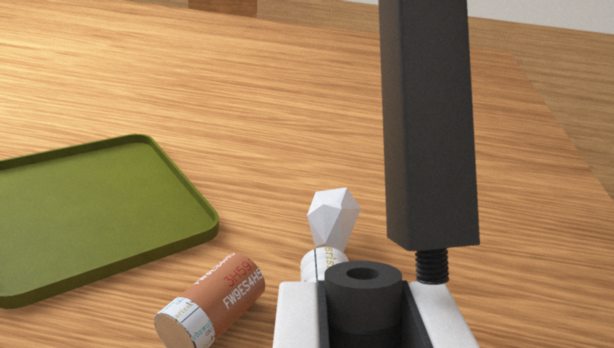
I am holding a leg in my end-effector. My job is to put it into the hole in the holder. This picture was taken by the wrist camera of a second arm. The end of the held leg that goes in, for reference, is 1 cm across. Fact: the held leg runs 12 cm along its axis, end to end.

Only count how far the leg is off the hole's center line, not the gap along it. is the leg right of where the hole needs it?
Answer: yes
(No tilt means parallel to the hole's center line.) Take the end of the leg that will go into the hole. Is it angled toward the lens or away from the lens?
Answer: Toward the lens
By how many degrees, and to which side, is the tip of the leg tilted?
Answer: 3° to the right
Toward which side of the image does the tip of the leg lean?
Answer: Right
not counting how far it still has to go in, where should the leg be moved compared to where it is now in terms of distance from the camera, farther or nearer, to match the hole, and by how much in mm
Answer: farther, 5 mm
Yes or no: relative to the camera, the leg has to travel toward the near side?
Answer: No
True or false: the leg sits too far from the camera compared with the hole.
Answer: False
